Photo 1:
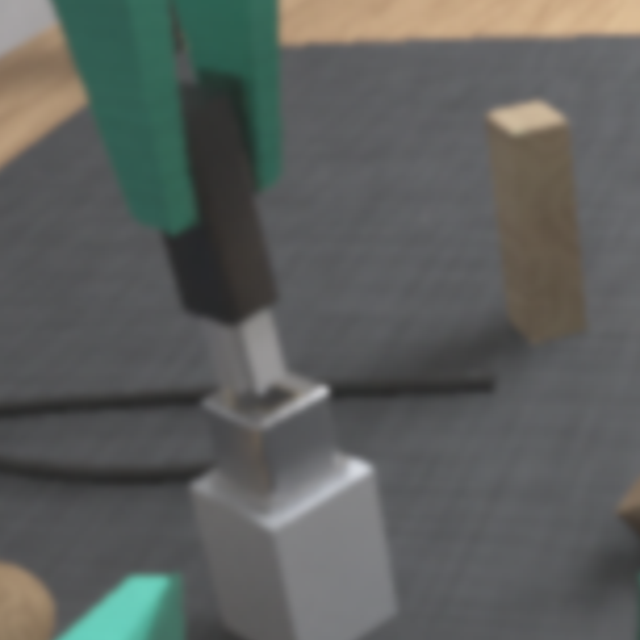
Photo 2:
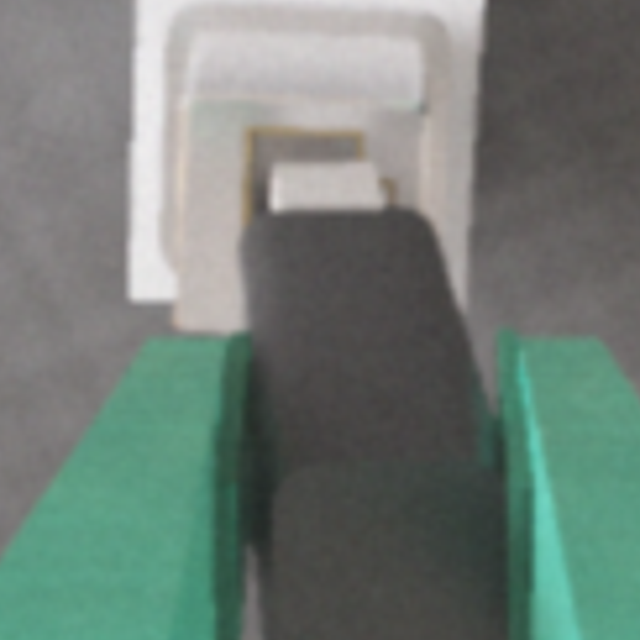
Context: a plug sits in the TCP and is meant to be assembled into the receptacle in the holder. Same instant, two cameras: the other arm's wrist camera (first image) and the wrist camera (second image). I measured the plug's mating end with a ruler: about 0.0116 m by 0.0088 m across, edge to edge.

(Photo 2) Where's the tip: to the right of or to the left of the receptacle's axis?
Right
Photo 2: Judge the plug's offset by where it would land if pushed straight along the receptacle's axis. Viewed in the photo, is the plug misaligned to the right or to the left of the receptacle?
Right
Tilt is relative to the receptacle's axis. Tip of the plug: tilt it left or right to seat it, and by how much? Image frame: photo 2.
Right by 4°
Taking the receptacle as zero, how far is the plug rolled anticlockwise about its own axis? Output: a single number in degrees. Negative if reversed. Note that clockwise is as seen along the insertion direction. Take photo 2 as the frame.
3
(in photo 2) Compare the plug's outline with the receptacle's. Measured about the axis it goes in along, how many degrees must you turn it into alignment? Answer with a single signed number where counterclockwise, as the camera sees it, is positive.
-3 degrees
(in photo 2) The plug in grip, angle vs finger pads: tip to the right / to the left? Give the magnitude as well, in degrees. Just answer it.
Left, 4°
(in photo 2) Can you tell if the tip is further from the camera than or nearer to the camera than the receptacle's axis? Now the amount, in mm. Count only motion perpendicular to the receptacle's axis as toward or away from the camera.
Further, 0.4 mm
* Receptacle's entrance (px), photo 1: (263, 394)
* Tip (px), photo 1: (251, 377)
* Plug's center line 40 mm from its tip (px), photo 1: (197, 176)
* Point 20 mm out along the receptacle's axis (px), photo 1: (243, 295)
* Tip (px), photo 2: (322, 247)
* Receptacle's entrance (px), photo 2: (301, 220)
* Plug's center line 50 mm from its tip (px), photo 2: (384, 564)
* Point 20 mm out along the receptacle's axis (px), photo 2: (296, 323)
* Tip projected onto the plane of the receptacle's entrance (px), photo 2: (323, 226)
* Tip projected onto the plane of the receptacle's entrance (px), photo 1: (255, 397)
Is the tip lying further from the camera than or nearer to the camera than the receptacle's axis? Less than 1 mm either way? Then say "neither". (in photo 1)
neither
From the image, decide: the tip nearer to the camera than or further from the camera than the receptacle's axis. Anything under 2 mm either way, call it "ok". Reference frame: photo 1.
ok
